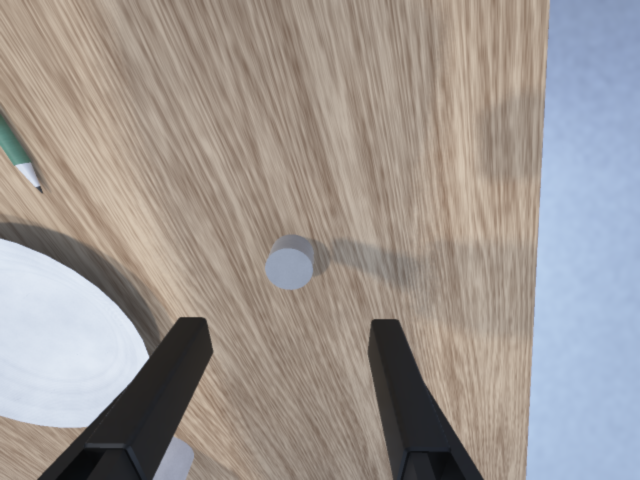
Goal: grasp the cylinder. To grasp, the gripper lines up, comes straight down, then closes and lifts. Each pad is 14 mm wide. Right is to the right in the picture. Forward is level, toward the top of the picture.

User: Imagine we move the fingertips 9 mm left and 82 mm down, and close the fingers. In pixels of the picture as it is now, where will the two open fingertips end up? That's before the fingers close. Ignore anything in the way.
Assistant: [247, 239] and [332, 240]

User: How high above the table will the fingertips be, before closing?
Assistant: 16 mm

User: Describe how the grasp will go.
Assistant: It slips out as the fingers close.

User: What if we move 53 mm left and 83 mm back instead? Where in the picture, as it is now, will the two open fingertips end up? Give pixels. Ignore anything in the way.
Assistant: [128, 468] and [243, 469]

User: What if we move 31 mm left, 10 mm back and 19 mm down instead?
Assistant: [159, 320] and [286, 321]

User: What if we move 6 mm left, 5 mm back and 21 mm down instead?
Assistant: [219, 307] and [346, 308]
